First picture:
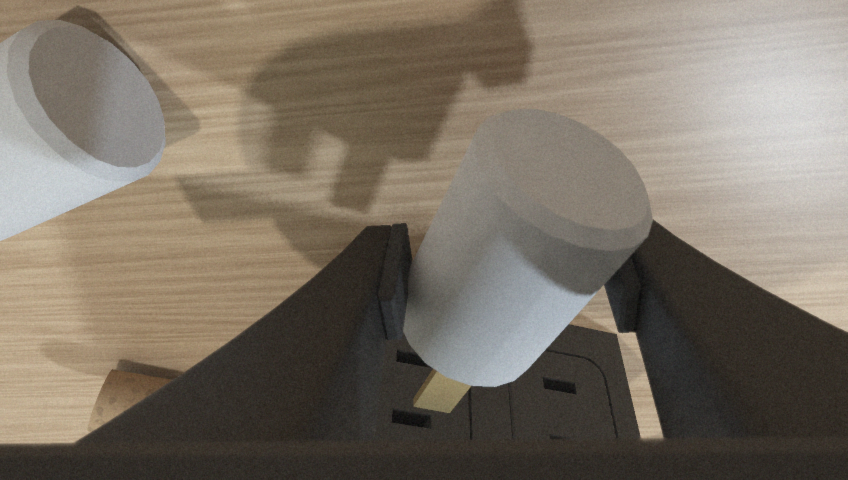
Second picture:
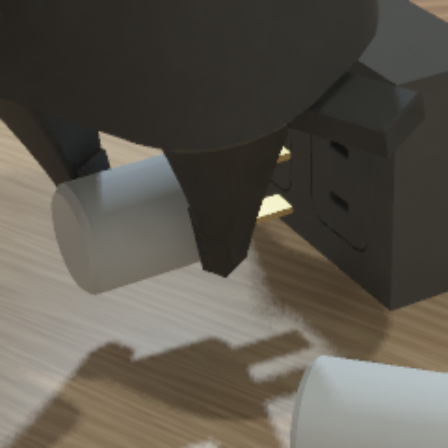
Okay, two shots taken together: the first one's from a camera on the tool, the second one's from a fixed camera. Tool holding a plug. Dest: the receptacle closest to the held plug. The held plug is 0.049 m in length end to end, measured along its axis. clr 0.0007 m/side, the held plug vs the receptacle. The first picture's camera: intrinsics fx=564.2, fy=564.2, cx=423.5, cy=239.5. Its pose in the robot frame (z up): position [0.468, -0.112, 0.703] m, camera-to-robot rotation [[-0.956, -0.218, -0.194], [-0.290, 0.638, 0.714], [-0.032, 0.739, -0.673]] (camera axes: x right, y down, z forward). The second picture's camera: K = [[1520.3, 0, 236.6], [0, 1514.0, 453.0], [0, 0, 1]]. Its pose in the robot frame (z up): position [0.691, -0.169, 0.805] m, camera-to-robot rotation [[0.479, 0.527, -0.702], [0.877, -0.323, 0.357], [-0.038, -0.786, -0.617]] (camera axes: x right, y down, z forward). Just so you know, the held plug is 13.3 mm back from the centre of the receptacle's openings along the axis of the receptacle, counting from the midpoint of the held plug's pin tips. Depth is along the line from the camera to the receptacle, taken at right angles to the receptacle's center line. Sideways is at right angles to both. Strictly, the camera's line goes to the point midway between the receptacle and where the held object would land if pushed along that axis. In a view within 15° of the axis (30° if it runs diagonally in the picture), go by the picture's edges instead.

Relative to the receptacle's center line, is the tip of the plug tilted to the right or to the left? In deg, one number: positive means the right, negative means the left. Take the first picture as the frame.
-0.7
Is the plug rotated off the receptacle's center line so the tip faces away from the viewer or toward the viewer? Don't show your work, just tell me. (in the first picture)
toward
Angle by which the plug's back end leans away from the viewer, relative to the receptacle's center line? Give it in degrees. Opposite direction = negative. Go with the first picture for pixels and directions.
1.9
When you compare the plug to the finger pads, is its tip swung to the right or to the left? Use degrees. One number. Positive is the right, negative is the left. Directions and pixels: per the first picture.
-25.4
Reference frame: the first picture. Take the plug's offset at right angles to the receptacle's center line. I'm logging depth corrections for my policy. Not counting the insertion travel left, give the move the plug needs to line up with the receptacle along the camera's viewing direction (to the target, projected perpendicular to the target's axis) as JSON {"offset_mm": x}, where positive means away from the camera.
{"offset_mm": 4}
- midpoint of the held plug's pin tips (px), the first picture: (431, 372)
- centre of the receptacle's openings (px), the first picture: (413, 387)
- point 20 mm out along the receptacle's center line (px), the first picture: (446, 334)
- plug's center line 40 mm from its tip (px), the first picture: (536, 215)
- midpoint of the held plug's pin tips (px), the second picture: (285, 176)
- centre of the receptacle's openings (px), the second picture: (338, 175)
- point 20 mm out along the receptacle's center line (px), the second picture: (257, 200)
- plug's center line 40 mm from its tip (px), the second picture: (110, 229)
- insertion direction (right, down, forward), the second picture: [0.88, -0.32, 0.36]
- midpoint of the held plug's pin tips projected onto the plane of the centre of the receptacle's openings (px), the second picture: (340, 160)
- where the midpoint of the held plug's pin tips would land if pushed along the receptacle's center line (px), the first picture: (410, 405)
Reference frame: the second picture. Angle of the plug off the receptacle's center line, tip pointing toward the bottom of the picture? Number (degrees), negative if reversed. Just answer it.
-0.4
